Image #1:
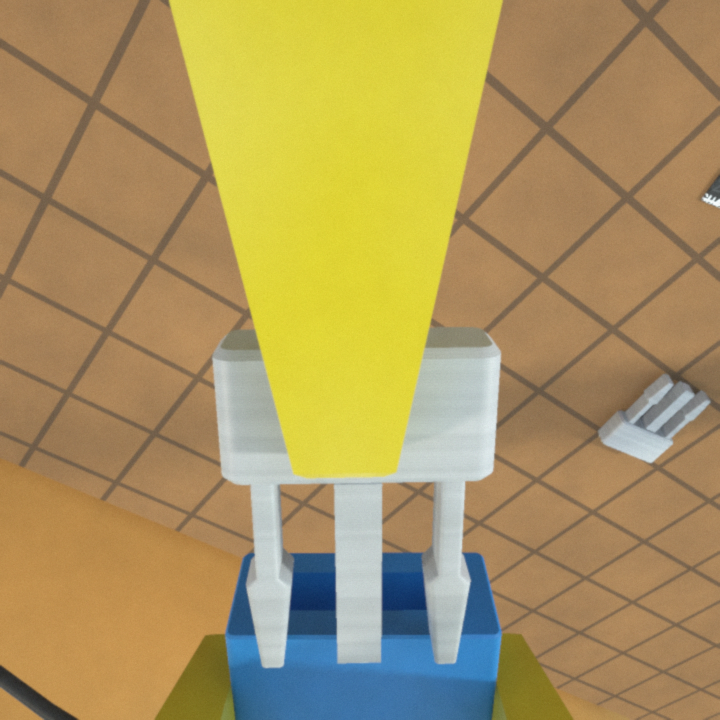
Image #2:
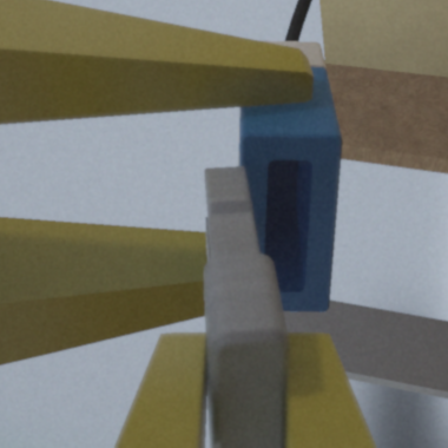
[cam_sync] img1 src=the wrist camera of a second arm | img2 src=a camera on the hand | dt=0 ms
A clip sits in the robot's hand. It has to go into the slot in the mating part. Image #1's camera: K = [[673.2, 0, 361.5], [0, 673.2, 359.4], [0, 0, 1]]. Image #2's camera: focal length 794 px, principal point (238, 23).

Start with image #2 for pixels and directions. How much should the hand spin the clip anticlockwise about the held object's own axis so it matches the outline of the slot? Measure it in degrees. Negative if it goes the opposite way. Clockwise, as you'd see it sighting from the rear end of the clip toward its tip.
-1
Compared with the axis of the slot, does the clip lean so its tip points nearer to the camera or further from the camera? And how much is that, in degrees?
0 degrees
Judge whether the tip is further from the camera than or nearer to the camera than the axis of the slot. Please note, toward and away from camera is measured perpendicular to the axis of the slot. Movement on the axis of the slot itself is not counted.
Nearer
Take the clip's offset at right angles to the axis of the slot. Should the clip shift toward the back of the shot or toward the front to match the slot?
Toward the back
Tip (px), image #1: (358, 645)
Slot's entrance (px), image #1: (363, 590)
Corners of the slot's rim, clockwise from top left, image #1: (270, 572), (455, 572), (462, 610), (263, 610)
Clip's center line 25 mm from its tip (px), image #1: (357, 490)
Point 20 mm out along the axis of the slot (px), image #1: (362, 485)
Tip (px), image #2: (225, 227)
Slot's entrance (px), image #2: (287, 228)
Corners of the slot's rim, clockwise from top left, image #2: (268, 159), (313, 160), (304, 292), (262, 291)
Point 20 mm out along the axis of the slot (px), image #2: (293, 301)
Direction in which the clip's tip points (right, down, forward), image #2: [-0.09, -0.38, 0.92]
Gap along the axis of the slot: 0.9 mm
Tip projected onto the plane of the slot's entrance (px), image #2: (225, 224)
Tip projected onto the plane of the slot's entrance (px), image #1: (358, 650)
